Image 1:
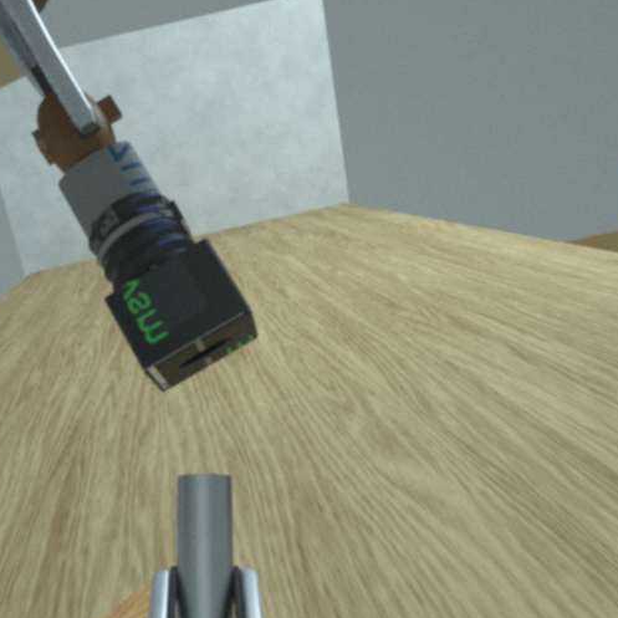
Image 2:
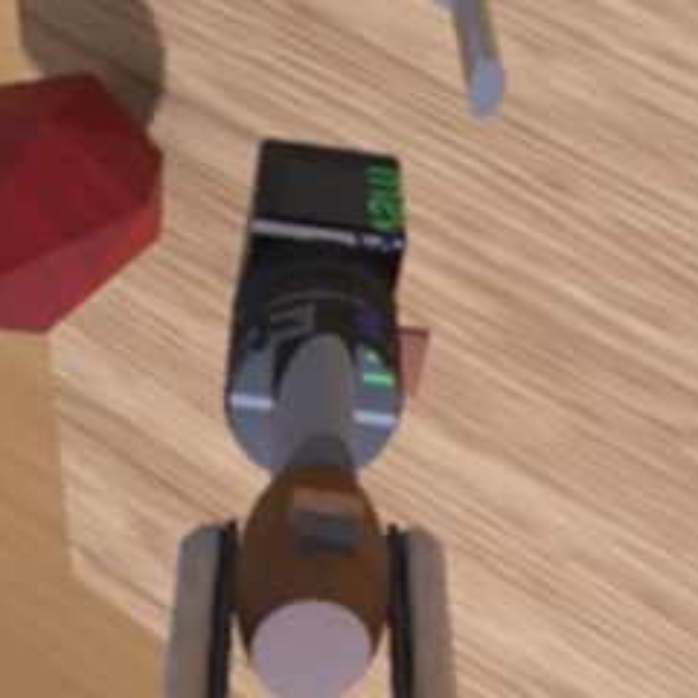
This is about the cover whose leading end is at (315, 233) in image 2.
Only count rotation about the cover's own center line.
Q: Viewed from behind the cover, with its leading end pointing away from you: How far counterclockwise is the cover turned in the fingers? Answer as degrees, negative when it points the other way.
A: -8
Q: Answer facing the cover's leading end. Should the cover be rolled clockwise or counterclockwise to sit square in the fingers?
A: clockwise
